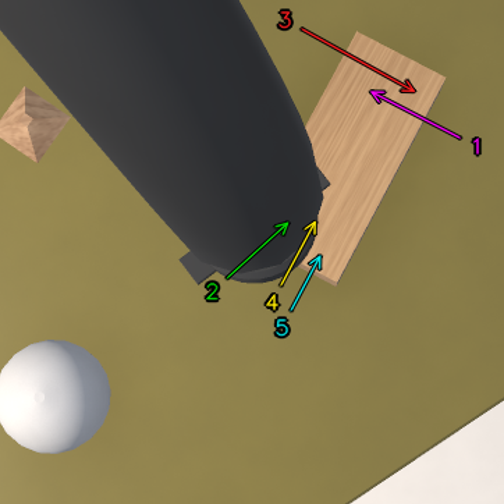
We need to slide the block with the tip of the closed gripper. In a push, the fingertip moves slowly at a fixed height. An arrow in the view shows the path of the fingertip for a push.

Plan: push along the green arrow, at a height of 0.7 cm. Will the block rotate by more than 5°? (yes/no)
no
